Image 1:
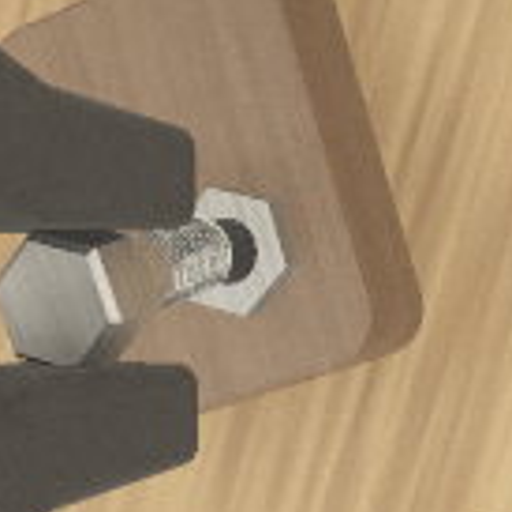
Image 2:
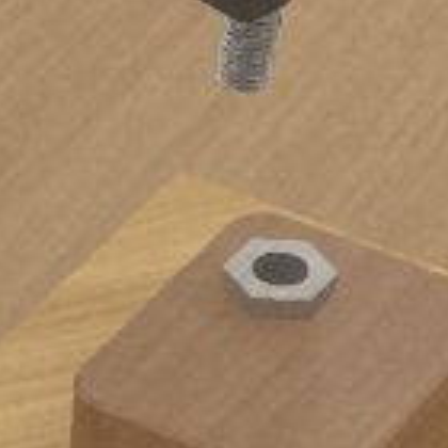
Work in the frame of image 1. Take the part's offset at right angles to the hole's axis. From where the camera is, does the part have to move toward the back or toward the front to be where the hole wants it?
back

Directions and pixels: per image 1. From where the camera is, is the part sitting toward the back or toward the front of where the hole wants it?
front

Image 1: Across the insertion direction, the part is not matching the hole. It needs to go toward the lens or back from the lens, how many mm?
Back from the lens, 10.6 mm.

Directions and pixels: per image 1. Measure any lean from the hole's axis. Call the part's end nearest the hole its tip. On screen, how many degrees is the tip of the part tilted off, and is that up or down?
7°, up

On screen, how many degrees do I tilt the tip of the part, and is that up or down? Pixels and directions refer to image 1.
7°, down

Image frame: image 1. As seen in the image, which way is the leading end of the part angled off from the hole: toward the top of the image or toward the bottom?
top
